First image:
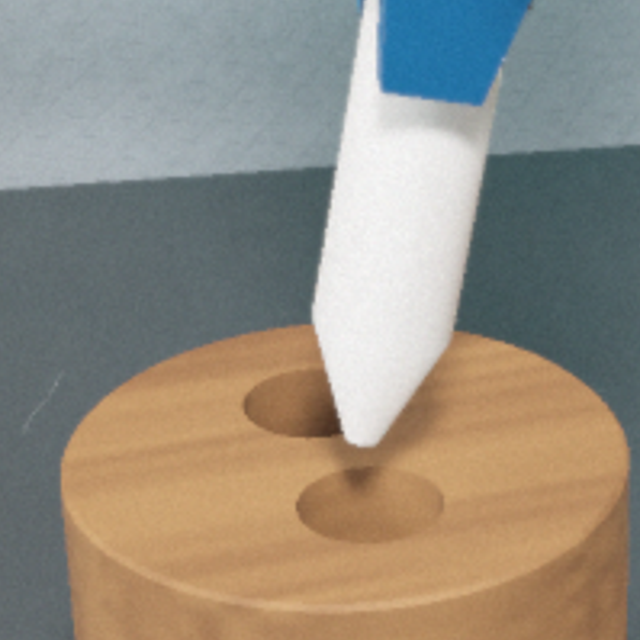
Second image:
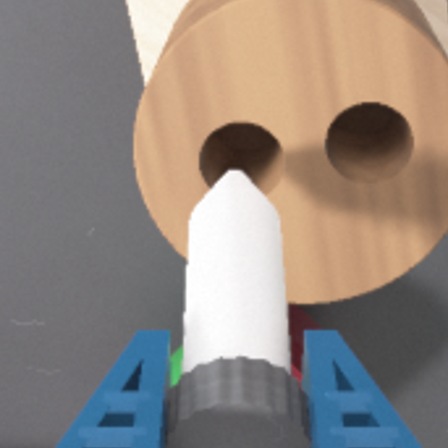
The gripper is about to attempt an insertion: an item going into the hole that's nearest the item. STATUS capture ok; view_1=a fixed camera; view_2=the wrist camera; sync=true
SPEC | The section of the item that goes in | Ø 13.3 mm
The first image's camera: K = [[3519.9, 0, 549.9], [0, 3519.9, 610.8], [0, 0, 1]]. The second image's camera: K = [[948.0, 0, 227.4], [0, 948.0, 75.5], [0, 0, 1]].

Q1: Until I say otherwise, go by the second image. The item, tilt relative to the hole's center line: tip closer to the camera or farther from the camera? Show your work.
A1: If it were straight, the item would be seen about 24° from end-on
It's seen about 36° from end-on
Its rear end leans 36 - 24 = 12° farther from the camera, so its tip points closer to the camera
Answer: Closer

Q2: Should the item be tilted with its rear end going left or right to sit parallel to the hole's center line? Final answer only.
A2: Left

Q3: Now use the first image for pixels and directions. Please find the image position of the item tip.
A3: (362, 438)

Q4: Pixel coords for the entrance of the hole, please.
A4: (370, 504)

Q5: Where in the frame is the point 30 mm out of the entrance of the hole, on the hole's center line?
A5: (359, 227)

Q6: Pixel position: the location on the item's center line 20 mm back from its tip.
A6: (396, 247)

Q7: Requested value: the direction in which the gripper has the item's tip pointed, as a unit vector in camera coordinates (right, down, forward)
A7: [-0.18, 0.87, 0.46]

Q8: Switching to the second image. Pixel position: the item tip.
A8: (234, 178)

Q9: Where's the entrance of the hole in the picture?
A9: (241, 162)

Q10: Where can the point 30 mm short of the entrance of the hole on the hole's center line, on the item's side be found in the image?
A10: (232, 248)

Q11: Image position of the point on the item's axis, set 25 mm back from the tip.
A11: (235, 286)

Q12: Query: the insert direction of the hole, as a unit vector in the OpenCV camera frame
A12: [0.06, -0.30, 0.95]

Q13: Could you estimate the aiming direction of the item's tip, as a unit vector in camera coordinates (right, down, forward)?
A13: [0.00, -0.49, 0.87]

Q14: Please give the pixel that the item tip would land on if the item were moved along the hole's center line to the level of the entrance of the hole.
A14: (237, 158)

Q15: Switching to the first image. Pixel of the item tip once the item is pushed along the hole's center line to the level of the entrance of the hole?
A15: (364, 509)

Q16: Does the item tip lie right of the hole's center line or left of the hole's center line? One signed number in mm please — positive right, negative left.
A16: -0.5
